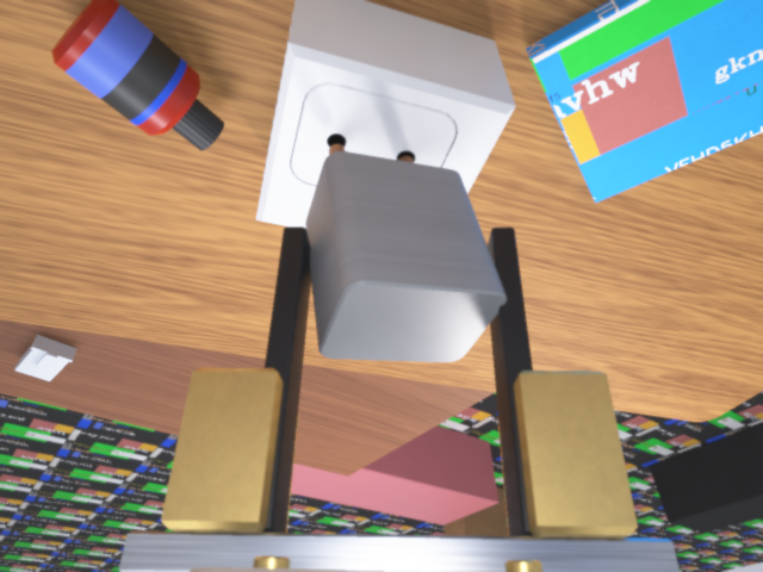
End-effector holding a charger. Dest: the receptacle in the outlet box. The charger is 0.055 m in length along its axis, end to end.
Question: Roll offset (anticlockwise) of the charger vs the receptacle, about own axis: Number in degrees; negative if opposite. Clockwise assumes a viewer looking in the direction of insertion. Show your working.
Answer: Across its tip, its midline runs from [328, 148] to [412, 162]
Matched to the receptacle, that would run from [328, 149] to [412, 162]
So it's rolled about 1° clockwise
Answer: -1
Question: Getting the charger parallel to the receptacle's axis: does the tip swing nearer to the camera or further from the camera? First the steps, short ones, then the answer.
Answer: Tip at [371, 155]
50 mm back along its center line: [407, 309]
If it were straight, that would be at [375, 307]
The difference has a component of 4.3 px further from the camera
At about 2.96 px/mm, that's 4.3 / 2.96 = 1.5 mm
Its rear end leans asin(1.5 / 50) = 2° that way, so its tip points nearer to the camera
Answer: further
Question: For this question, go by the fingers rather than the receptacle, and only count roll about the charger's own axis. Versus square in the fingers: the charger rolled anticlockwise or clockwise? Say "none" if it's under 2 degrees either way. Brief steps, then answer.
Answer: Across its tip, its midline runs from [328, 148] to [412, 162]
Square in the fingers, that would run from [327, 161] to [415, 150]
So it's rolled about 20° clockwise
Answer: clockwise
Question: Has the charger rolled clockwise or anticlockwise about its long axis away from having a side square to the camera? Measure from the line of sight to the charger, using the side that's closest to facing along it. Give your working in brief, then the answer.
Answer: Across its tip, its midline runs from [328, 148] to [412, 162]
Square to the camera, that would run from [328, 166] to [414, 145]
So it's rolled about 28° clockwise
Answer: clockwise
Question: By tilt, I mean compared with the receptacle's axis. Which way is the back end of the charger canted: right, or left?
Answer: It's canted right.
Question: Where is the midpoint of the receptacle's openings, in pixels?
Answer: [371, 150]
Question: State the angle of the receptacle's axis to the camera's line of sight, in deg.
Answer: 37 degrees
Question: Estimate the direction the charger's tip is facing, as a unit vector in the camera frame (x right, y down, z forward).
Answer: [-0.16, -0.78, 0.61]
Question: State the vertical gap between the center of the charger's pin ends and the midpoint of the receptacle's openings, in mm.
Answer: 2.0 mm
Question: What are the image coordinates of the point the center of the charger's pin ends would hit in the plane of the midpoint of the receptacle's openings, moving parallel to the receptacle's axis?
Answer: [371, 151]
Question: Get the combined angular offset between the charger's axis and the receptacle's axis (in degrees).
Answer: 8 degrees
